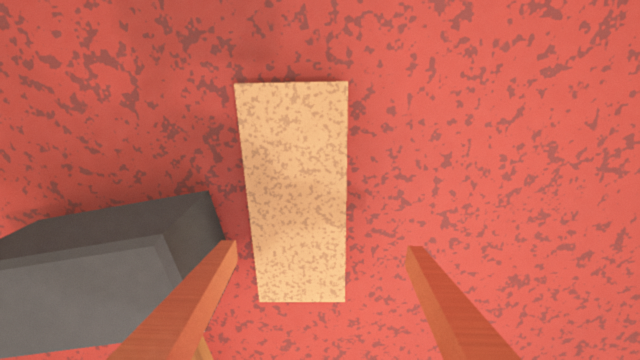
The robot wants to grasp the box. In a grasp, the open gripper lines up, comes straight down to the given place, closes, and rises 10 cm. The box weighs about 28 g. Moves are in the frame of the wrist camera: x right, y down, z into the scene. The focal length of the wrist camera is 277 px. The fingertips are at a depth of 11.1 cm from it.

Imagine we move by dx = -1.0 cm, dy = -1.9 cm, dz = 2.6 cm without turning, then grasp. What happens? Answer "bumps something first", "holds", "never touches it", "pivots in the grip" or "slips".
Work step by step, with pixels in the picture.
Open fingertips: (233, 198) and (369, 201)
Their height above the table: 1.6 cm
Way in: clear.
The fingers overlap it by 0.5 cm from their tips.
Width at the pads: 4.6 cm
Once gripped, the pads press on it head-on.
Weight: about 28 g
Center of mass: (299, 199), 0.2 cm horizontally from the middle of where it's gripped
The pads can hold that.
Answer: holds
